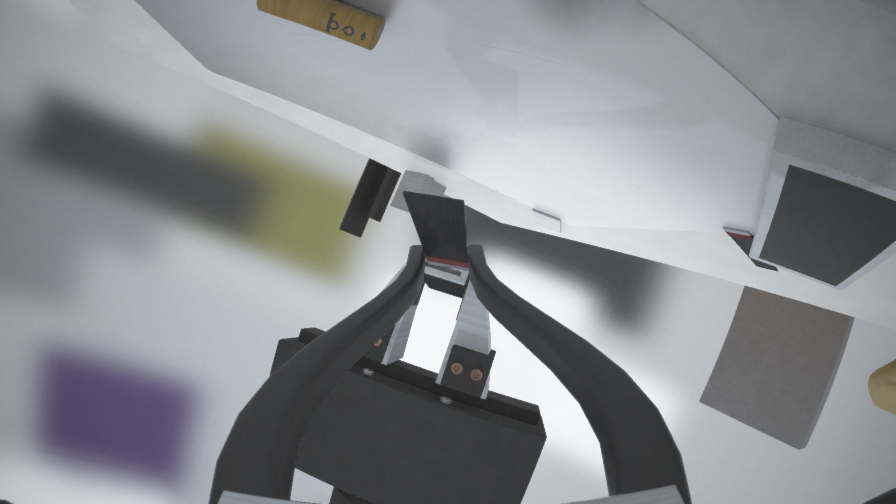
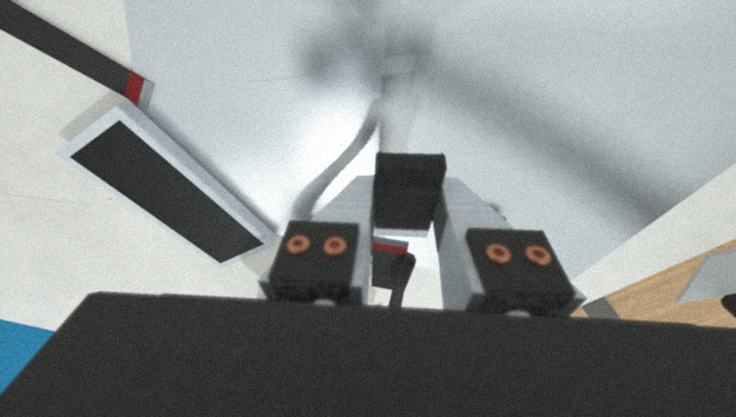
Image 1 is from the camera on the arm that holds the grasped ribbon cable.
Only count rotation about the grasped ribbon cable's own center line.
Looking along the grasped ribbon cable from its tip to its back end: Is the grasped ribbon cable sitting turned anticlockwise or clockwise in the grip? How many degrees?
12.3 deg anticlockwise

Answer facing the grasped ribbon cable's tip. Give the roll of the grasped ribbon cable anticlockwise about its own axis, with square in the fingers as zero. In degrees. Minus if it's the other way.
12.3

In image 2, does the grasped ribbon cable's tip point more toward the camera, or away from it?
Toward

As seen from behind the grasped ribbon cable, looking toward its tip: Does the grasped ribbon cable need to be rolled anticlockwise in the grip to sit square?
Yes

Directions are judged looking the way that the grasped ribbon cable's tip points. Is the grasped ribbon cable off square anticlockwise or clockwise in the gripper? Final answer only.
Clockwise
